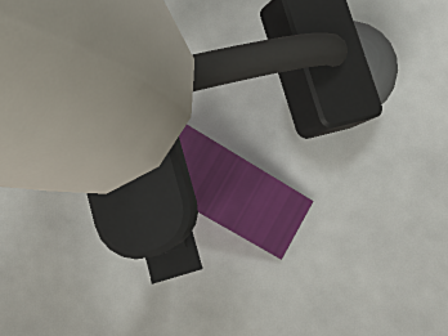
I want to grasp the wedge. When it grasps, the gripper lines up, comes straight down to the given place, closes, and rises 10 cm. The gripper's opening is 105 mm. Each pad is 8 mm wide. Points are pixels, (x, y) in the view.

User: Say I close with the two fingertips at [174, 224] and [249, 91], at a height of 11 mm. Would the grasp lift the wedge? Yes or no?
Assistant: Yes
